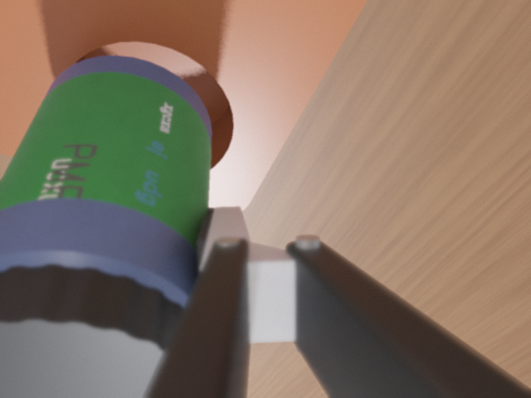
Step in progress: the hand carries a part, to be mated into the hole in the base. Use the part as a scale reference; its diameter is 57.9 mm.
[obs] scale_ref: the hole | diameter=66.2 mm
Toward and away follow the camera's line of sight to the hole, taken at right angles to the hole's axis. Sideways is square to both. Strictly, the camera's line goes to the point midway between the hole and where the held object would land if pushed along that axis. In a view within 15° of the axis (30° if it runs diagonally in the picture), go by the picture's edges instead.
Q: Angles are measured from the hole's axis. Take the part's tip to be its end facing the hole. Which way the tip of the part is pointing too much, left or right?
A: It points too much to the left.
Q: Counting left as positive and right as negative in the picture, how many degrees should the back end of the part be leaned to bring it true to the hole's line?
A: 2.0°
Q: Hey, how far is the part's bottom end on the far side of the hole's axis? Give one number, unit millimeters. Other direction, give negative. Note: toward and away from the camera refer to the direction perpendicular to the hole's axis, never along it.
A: -5
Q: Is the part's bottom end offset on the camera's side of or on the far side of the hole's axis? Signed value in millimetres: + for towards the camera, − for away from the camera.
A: 5
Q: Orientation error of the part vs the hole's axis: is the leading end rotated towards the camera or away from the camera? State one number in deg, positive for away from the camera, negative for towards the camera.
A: 0.9
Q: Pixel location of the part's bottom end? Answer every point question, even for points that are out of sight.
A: (131, 127)
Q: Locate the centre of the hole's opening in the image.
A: (148, 123)
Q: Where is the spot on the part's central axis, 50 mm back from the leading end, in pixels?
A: (104, 232)
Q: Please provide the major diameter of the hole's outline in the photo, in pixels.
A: 179 px
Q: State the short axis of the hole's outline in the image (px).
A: 137 px
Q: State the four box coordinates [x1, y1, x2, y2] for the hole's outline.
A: [59, 41, 233, 185]
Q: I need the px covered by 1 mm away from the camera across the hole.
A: 2.1
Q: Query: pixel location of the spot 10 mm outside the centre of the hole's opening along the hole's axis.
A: (144, 138)
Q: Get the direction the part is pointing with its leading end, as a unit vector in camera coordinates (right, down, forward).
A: [-0.06, -0.70, 0.71]
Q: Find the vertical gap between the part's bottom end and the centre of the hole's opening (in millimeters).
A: 12 mm
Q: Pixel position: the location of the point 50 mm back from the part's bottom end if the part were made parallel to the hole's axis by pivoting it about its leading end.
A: (97, 232)
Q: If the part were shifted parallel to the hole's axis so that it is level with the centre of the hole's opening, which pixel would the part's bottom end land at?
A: (136, 109)
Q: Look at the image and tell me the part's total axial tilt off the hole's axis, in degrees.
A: 2.2 deg
